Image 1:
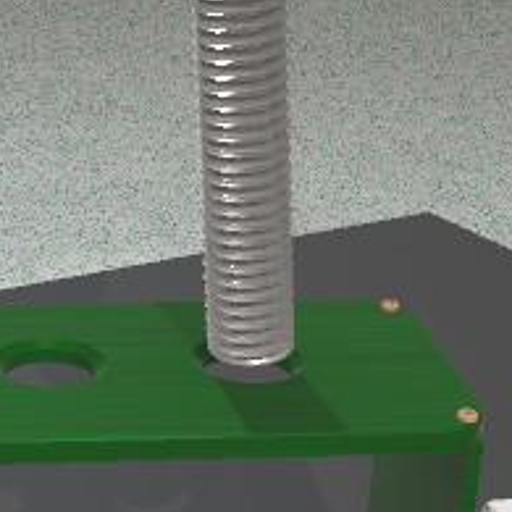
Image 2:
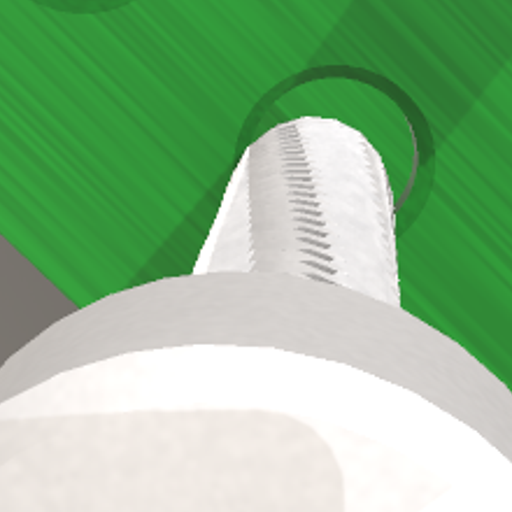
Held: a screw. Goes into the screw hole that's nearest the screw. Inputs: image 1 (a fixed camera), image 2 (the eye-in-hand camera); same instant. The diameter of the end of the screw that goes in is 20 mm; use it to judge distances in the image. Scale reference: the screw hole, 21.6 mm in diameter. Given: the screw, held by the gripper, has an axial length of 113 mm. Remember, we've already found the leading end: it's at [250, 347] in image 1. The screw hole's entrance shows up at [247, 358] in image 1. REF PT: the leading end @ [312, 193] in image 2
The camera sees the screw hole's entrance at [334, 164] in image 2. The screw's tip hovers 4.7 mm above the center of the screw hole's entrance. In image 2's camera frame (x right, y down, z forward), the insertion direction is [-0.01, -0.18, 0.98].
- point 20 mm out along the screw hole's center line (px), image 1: [253, 276]
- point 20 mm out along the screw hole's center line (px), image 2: [350, 208]
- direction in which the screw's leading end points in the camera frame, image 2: [0.10, -0.14, 0.98]
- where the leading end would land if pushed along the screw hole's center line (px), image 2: [309, 184]
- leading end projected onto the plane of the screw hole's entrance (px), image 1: [249, 366]
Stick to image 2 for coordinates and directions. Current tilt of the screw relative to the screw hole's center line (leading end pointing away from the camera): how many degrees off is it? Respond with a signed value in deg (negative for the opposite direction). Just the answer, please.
4.1
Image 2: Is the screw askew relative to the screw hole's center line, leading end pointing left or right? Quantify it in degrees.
right, 5.3°
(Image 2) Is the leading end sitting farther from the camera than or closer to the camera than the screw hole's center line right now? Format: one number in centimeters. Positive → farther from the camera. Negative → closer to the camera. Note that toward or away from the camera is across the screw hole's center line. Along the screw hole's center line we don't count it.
0.15
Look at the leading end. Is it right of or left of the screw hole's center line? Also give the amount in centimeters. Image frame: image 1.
right, 0.05 cm
